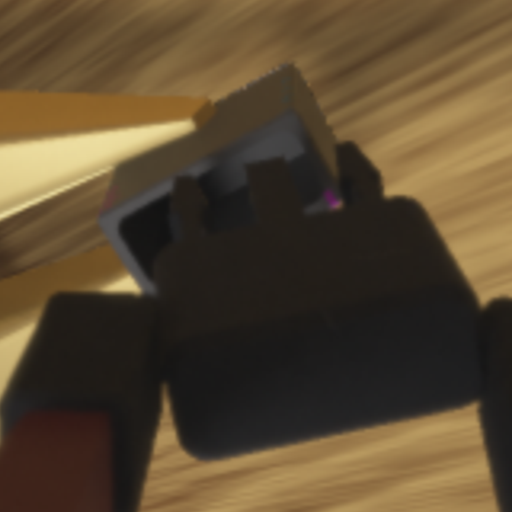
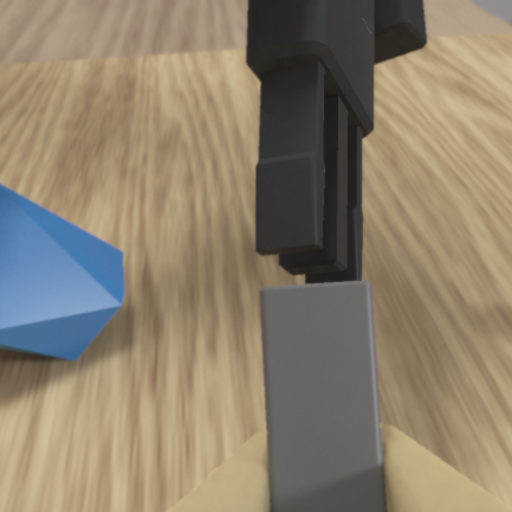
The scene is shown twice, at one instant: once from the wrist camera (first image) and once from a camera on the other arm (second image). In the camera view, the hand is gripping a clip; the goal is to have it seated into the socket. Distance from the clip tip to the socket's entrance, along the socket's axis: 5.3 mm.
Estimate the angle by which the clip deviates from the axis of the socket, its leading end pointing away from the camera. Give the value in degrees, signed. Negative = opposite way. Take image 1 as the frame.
-1

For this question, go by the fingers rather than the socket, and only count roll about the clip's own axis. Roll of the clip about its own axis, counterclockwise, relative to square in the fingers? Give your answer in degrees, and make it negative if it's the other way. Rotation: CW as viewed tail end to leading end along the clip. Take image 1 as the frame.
11

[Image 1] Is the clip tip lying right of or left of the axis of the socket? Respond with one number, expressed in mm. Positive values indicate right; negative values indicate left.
5.1

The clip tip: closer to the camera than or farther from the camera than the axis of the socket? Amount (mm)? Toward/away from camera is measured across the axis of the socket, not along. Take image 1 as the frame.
3.6 mm closer

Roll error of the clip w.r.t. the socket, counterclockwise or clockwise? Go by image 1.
clockwise

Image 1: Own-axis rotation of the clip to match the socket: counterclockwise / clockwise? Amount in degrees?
19 degrees counterclockwise

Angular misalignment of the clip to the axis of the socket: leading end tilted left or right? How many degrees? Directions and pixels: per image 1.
6 degrees left

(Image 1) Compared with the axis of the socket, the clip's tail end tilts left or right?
right
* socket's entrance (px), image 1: (220, 209)
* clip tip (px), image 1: (270, 194)
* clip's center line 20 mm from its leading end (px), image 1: (292, 260)
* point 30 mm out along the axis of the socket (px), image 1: (209, 306)
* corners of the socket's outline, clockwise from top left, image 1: (111, 223), (290, 125), (330, 195), (153, 290)
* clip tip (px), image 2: (312, 270)
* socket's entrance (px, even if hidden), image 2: (316, 303)
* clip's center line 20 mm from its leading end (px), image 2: (314, 123)
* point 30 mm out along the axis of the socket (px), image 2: (302, 60)
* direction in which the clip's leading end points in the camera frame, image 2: [-0.02, 0.99, -0.17]
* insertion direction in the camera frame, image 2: [0.06, 0.99, -0.10]
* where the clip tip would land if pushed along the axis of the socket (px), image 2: (315, 311)
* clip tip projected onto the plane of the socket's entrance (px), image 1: (270, 179)

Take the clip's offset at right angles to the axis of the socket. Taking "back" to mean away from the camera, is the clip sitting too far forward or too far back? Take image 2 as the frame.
too far back

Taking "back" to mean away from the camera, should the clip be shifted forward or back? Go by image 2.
forward
